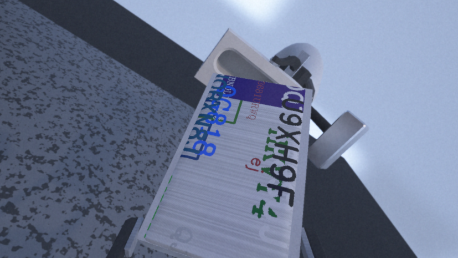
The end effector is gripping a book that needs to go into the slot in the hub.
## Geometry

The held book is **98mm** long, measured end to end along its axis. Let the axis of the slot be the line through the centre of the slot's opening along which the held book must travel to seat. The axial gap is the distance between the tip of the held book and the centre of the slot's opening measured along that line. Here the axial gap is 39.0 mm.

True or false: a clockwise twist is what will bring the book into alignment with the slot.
True
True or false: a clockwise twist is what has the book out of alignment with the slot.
False
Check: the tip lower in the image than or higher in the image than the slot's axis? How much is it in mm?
Higher, 3.3 mm
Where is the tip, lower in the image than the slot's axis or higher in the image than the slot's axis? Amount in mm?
Higher, 3.3 mm
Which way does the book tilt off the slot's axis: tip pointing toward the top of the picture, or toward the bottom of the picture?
Up
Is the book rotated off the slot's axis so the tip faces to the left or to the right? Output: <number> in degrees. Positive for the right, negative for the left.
15
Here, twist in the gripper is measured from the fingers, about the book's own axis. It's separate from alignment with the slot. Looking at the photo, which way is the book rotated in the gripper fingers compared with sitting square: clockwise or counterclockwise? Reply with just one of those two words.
counterclockwise
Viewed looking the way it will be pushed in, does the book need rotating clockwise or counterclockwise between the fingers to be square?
clockwise
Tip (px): (258, 90)
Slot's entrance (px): (251, 80)
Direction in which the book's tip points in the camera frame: [0.28, -0.74, 0.61]
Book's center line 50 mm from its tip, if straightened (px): (270, 122)
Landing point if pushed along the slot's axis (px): (253, 76)
